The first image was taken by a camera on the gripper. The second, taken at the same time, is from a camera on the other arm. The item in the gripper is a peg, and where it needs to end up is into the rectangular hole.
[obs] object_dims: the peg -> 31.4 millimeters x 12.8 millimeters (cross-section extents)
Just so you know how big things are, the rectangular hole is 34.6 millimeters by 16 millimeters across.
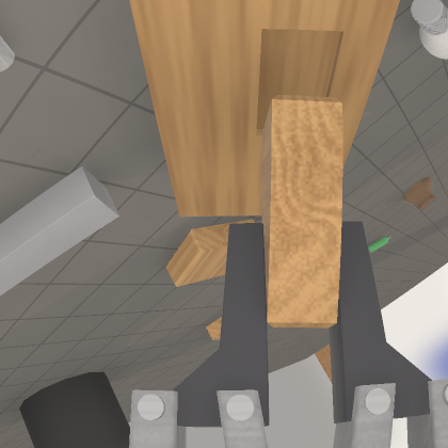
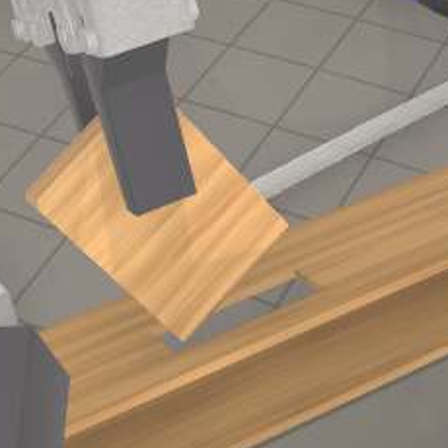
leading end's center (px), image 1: (296, 112)
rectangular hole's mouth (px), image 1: (294, 88)
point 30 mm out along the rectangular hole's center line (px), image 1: (308, 208)
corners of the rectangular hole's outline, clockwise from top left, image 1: (261, 29), (343, 31), (319, 135), (256, 135)
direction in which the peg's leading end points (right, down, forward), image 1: [0.02, -1.00, -0.09]
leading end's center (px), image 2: (228, 279)
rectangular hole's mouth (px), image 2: (237, 309)
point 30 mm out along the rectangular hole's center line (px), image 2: (199, 175)
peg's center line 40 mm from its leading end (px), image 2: (92, 146)
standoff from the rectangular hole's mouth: 7 mm
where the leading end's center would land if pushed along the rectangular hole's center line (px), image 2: (236, 309)
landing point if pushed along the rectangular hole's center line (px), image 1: (293, 88)
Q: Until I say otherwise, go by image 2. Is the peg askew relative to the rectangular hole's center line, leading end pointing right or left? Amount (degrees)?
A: right, 27°
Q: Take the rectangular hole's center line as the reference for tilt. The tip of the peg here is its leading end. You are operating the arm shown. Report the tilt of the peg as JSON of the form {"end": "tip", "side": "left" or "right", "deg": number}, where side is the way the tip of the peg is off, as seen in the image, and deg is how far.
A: {"end": "tip", "side": "right", "deg": 27}
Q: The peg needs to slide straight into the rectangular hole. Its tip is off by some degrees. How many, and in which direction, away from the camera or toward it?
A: 6 degrees, away from the camera.
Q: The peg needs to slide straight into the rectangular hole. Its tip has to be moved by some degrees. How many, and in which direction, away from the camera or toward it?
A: 6 degrees, toward the camera.
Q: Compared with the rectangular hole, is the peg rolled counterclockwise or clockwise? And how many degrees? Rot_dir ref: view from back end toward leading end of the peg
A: 0°
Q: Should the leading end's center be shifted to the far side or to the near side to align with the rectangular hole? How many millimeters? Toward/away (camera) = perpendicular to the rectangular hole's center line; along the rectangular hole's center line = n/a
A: 0 mm
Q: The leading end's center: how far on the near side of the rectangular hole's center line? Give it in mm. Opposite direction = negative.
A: 0
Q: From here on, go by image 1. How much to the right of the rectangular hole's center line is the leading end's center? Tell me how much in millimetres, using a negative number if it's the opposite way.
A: 0
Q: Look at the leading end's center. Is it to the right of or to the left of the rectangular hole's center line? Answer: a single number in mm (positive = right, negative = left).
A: 0
